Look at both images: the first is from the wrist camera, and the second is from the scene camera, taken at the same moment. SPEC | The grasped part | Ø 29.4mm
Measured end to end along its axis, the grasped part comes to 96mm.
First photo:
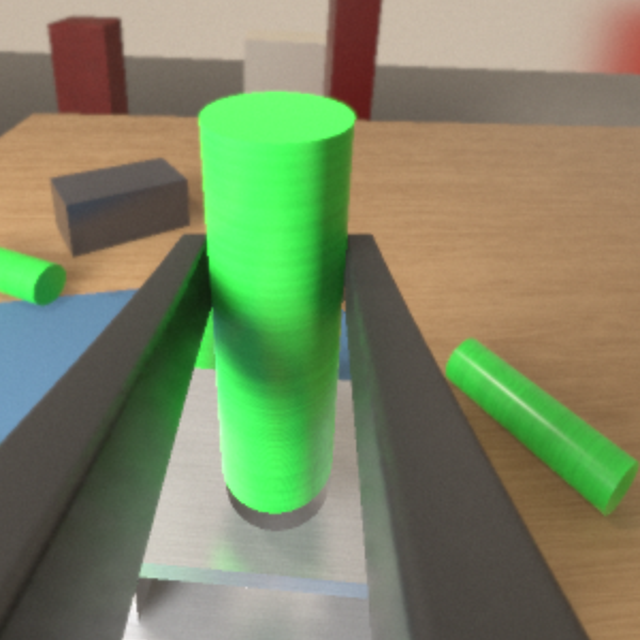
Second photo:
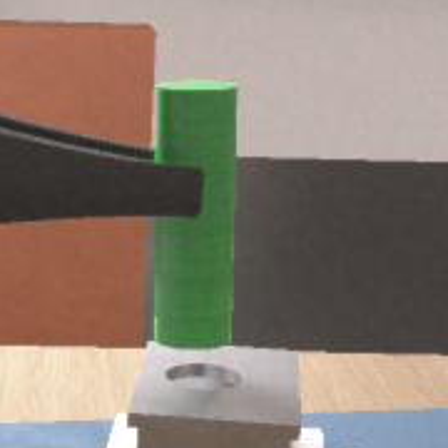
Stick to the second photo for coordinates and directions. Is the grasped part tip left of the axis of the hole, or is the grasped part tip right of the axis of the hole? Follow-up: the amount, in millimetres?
4.8 mm left
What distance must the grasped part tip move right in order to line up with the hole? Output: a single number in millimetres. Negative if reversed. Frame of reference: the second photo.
4.8
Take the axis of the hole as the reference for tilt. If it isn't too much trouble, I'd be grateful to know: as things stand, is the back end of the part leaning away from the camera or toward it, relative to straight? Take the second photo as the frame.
Away
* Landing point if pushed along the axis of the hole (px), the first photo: (276, 492)
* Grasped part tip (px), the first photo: (277, 454)
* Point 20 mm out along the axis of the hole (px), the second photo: (206, 327)
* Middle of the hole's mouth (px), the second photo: (203, 376)
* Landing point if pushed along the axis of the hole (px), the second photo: (190, 375)
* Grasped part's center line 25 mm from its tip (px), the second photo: (193, 275)
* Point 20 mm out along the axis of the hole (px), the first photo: (280, 424)
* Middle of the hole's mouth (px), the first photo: (278, 475)
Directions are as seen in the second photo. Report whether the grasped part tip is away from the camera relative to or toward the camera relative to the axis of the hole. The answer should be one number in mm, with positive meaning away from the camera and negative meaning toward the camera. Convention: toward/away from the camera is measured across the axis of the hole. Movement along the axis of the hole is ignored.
0.2
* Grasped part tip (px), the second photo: (192, 339)
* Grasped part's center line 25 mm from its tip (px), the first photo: (277, 386)
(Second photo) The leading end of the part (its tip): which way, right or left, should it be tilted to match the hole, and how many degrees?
Left, 2.4°
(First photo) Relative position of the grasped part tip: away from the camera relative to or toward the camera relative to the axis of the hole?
Toward
